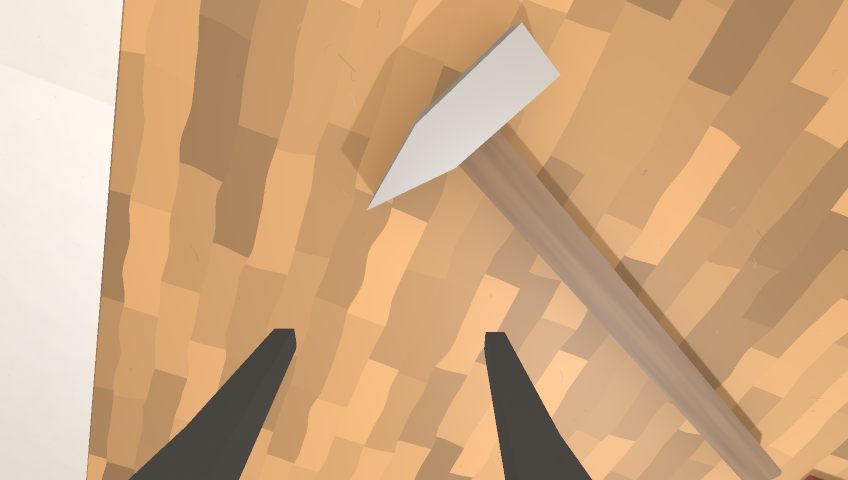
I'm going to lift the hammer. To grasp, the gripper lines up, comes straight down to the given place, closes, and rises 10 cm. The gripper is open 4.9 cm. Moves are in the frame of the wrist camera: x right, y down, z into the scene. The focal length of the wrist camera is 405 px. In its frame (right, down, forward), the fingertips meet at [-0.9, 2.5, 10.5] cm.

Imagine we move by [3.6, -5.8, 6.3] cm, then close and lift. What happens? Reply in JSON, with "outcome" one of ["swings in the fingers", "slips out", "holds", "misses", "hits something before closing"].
{"outcome": "hits something before closing"}

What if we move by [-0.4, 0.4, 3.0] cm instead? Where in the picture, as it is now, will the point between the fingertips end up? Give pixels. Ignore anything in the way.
[384, 328]

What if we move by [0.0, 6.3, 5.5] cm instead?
[401, 463]

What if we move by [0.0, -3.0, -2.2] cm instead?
[380, 219]
